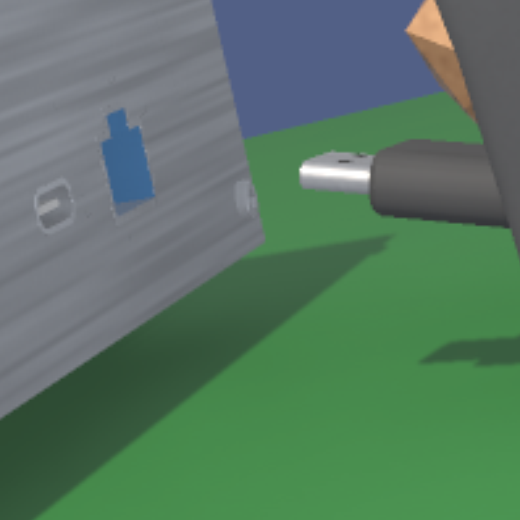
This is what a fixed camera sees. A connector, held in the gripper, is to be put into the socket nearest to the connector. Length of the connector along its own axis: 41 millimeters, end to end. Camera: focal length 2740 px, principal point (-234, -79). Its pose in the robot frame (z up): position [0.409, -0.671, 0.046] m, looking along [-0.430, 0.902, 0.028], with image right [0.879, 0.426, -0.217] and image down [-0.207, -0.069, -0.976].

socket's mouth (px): (54, 206)
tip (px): (315, 169)
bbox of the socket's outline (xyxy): [37, 184, 71, 228]
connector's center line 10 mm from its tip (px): (426, 179)
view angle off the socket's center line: 69°
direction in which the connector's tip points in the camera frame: [-0.84, -0.03, 0.55]
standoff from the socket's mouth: 23 mm
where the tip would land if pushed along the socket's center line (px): (73, 211)
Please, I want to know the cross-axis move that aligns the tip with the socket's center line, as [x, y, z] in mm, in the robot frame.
[0.0, -4.3, 1.2]
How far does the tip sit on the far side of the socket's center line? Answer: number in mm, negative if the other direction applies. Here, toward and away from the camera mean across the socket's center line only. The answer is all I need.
4
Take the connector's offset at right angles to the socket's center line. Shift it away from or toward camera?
Toward
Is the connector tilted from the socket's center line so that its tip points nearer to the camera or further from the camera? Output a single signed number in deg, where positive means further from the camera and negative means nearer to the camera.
7
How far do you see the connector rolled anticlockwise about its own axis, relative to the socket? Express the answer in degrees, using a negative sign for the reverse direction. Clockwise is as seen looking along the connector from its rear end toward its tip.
-1
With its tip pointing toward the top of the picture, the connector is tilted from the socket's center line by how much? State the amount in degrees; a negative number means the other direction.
14
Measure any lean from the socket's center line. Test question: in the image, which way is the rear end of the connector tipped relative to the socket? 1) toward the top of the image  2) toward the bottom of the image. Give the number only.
2
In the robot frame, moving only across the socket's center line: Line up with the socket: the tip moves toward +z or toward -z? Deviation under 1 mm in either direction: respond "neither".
+z
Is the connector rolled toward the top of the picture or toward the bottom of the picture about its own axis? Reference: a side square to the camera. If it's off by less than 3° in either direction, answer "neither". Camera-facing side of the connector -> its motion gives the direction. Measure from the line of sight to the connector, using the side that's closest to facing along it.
down
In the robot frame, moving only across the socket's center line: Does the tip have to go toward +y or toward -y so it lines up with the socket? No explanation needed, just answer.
-y
